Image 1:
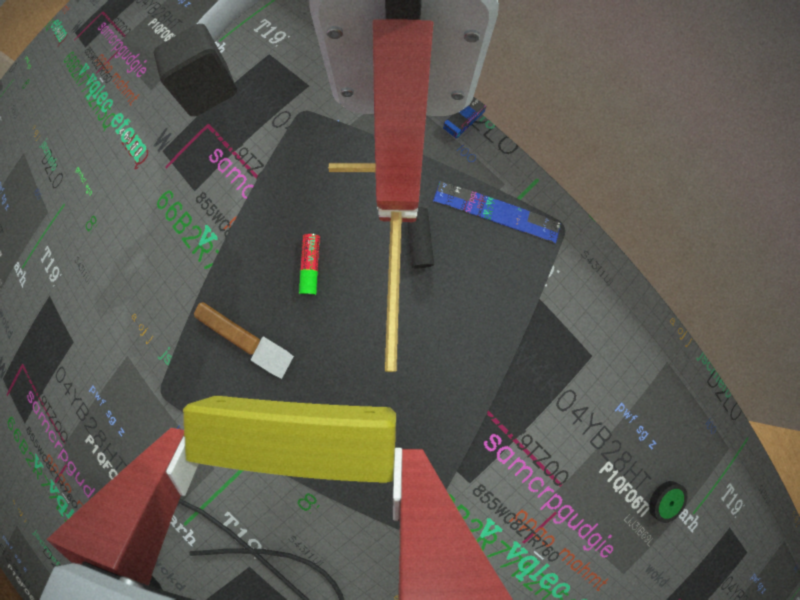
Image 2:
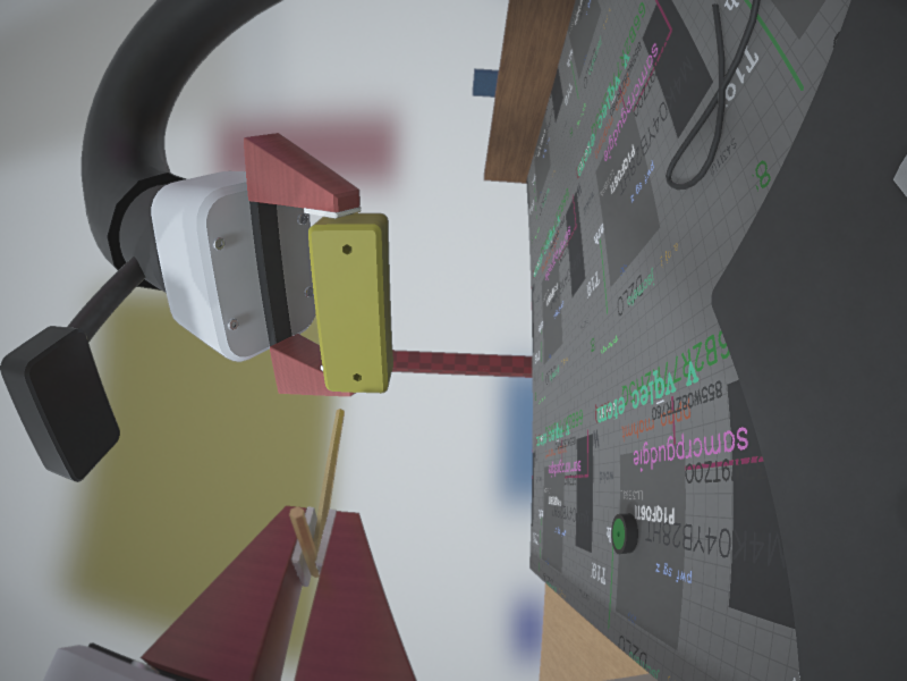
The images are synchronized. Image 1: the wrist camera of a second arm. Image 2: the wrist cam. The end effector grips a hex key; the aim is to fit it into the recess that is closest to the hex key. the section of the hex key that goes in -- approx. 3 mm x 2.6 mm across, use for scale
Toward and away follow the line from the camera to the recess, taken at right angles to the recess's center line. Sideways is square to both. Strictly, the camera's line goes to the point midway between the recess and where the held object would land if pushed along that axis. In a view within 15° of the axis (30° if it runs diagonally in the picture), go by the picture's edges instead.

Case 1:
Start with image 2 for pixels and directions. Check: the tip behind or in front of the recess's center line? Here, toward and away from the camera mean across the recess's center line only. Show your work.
Image 2: tip at (340, 411), recess at (357, 377)
Image 1: tip at (390, 371), recess at (369, 412)
Let g be the gap along the axis, d the offset away from image 2's camera, and s the offset to the right in image 2
s ≈ -1.5 mm
In image 2 it looks 12.2 mm out along the axis: 0.58 g + 0.82 d + 0.01 s = 12.2
In image 1 it looks 10.8 mm out along the axis: 0.98 g - 0.08 d + 0.17 s = 10.8
Solving: g = 11.8 mm, d = 6.5 mm
Answer: Behind

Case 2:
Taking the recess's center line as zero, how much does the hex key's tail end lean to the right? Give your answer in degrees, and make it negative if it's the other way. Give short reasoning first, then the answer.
Tip at (340, 411)
50 mm back along its center line: (319, 538)
If it were straight, that would be at (300, 536)
The difference has a component of 19.4 px to the right
At about 4.18 px/mm, that's 19.4 / 4.18 = 4.6 mm
Its tail end leans asin(4.6 / 50) = 5° that way, so its tip points to the left
Answer: 5

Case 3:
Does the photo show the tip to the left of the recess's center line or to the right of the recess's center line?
Left

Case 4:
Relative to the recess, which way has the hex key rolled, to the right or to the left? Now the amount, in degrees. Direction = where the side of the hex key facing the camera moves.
Unclear from this view: probably between 25° left and 5° right. A closer look or another angle would help.
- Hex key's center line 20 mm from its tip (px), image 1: (393, 296)
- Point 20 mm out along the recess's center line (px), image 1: (371, 339)
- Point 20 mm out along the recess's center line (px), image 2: (344, 414)
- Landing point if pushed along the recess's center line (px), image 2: (347, 390)
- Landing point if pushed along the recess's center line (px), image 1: (389, 415)
